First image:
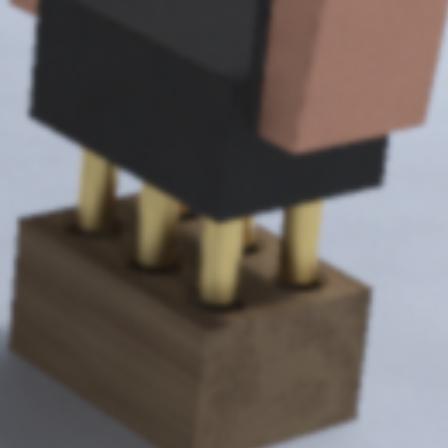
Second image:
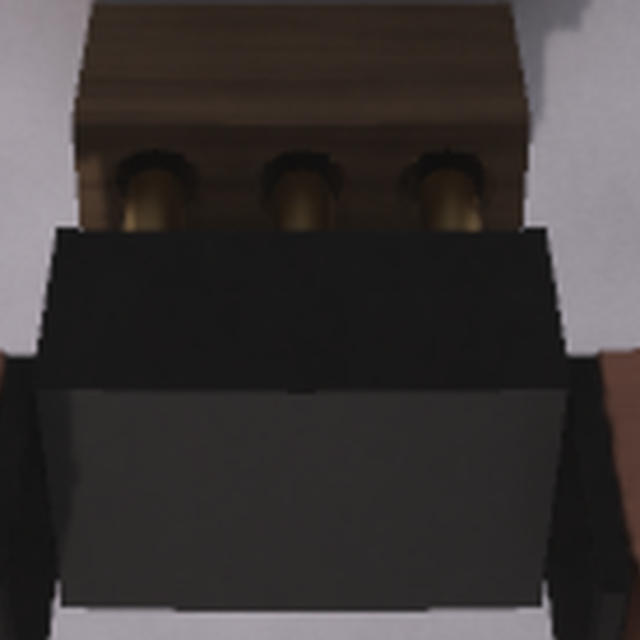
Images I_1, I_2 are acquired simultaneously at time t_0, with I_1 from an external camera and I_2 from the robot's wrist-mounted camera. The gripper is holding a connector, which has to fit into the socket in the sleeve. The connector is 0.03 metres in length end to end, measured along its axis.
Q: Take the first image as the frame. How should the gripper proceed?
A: It's lined up and straight, so guide it straight in.
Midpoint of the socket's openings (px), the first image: (194, 252)
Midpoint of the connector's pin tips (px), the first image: (194, 248)
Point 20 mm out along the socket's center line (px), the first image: (209, 98)
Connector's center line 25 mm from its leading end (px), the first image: (214, 55)
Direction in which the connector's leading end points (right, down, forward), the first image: [-0.14, 0.95, 0.29]
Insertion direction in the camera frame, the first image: [-0.14, 0.95, 0.29]
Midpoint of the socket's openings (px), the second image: (301, 242)
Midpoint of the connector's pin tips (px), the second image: (301, 246)
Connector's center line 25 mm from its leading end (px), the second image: (301, 462)
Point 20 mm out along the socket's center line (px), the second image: (301, 410)
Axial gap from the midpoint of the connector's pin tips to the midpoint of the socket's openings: 0.5 mm
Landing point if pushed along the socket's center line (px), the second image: (301, 242)
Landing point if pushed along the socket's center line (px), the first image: (194, 252)
